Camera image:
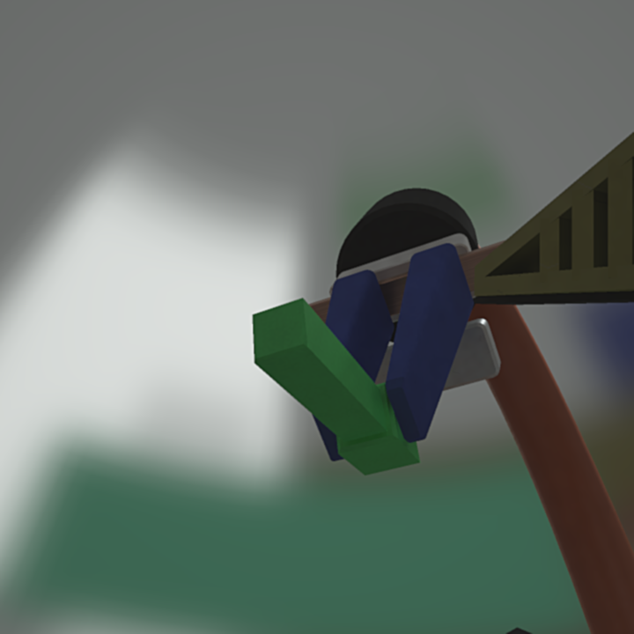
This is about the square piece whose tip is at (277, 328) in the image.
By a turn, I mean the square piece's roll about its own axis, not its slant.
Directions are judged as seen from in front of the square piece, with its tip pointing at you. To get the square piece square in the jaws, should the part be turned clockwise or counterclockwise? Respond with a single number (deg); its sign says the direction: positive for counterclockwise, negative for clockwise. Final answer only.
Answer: 0
